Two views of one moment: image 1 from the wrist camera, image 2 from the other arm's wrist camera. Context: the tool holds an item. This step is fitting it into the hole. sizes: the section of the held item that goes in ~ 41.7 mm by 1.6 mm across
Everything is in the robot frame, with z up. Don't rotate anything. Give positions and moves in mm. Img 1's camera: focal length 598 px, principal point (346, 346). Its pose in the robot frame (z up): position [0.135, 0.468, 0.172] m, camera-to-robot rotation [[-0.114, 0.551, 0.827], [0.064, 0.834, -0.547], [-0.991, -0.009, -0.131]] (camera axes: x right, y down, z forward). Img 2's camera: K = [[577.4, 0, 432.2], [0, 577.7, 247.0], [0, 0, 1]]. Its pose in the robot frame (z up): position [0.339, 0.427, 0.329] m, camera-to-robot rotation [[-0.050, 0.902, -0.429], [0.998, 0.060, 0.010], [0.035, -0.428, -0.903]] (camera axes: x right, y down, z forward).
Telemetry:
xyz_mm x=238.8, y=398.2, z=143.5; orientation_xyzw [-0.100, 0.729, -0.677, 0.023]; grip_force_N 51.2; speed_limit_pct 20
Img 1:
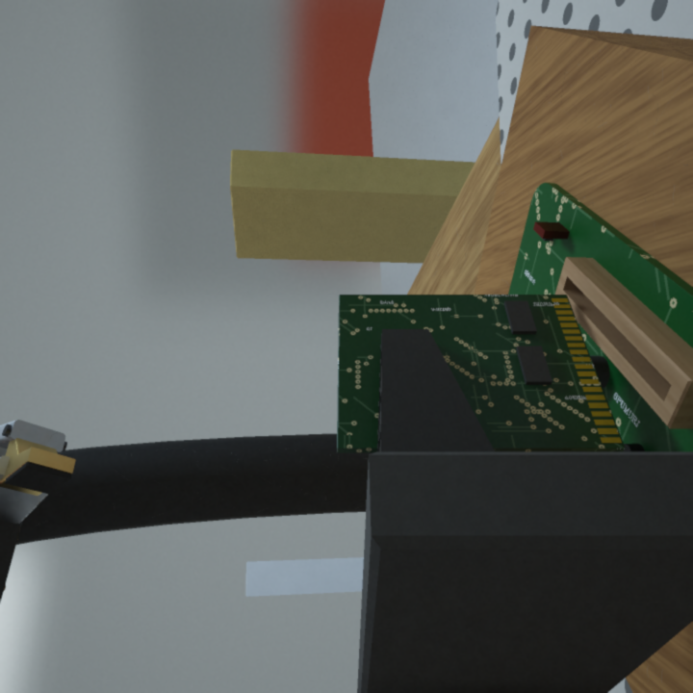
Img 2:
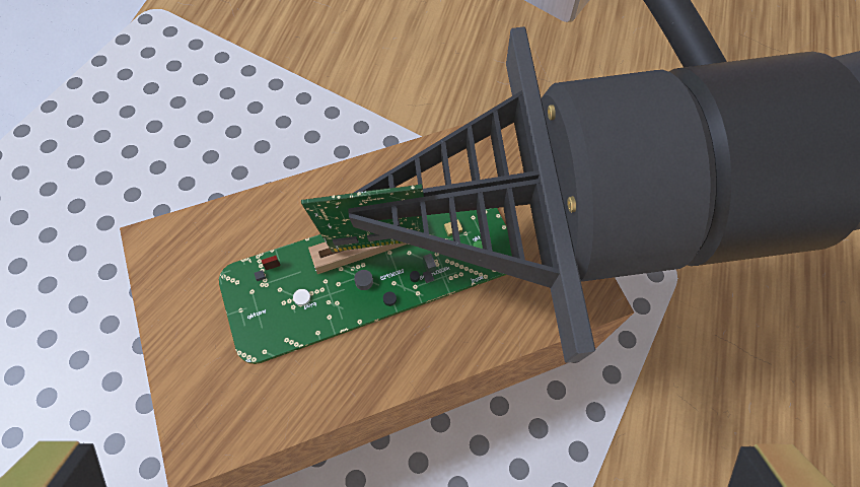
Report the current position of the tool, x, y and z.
x=238.8, y=398.2, z=143.5
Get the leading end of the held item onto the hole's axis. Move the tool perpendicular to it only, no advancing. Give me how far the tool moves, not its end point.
x=-4.0, y=-6.0, z=0.0
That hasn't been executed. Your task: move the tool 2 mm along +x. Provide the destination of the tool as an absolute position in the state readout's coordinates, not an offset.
x=240.8, y=398.2, z=143.5
